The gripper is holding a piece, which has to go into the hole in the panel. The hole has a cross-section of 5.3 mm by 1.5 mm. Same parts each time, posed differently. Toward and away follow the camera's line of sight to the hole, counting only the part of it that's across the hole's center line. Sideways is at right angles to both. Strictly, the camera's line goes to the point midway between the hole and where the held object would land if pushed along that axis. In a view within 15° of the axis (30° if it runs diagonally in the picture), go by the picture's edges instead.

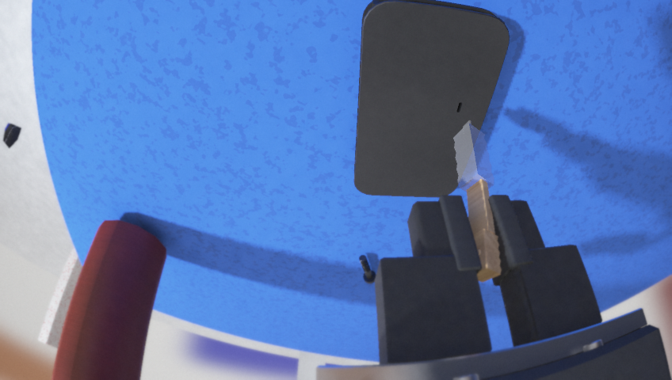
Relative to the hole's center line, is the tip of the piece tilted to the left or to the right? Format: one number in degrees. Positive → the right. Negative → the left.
8

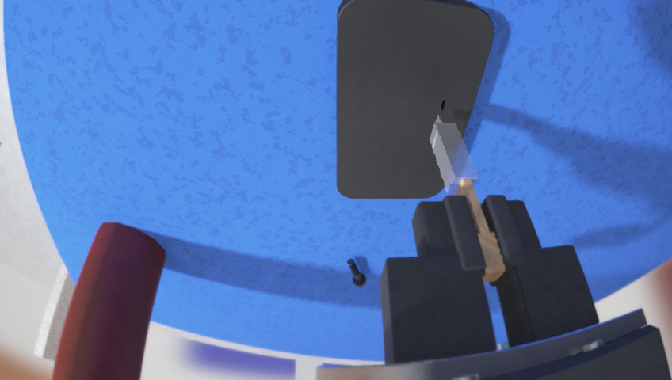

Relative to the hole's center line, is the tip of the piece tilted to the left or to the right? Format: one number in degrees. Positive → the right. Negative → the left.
0

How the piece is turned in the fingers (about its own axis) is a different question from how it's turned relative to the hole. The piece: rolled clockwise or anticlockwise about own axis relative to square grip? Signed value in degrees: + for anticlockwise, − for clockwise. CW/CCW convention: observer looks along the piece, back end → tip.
0

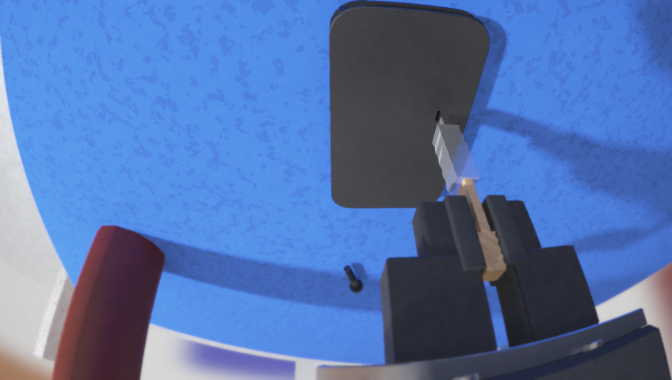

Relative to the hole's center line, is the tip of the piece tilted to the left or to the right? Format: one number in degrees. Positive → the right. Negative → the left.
0

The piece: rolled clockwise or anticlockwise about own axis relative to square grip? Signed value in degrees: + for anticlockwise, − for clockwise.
0
